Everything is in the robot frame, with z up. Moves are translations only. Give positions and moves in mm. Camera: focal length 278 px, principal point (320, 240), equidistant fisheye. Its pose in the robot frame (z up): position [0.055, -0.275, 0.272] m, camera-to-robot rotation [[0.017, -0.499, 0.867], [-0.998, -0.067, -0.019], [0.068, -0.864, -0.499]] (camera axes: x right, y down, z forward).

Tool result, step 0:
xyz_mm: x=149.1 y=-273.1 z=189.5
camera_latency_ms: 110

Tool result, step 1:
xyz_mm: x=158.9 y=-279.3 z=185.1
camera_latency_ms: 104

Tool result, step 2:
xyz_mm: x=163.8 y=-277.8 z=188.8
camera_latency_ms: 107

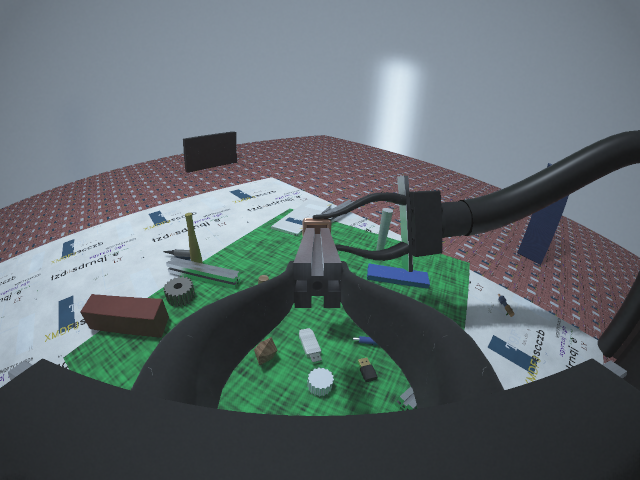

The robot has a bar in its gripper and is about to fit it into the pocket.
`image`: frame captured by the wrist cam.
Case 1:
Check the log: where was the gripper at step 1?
x=158.9 y=-279.3 z=185.1

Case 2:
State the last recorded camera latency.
107 ms

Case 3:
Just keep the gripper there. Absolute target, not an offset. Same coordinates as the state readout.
x=163.8 y=-277.8 z=188.8
